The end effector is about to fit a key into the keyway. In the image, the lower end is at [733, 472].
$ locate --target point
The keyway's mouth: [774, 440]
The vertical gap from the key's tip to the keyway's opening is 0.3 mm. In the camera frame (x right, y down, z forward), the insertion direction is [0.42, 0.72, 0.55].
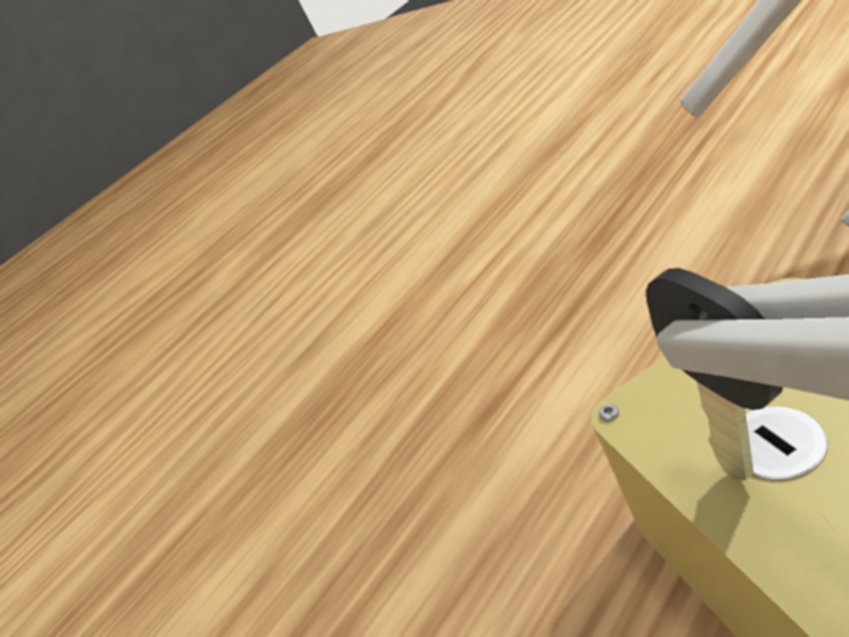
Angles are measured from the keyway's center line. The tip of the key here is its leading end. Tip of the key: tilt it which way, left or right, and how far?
3° to the right

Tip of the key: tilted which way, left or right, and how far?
3° to the left

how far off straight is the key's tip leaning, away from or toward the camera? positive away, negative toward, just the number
+3°

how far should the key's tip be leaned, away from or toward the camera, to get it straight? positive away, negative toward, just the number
-3°

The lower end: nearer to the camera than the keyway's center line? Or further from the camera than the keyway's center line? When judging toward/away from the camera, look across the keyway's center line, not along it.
nearer

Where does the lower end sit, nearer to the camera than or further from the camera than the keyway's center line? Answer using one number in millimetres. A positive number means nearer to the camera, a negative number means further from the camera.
7.0

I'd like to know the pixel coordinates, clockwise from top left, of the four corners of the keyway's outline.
[752, 431], [762, 424], [797, 449], [787, 456]

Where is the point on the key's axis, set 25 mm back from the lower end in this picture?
[720, 397]

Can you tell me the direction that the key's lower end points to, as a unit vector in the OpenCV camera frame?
[0.37, 0.70, 0.61]

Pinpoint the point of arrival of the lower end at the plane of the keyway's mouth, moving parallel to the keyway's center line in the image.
[733, 473]
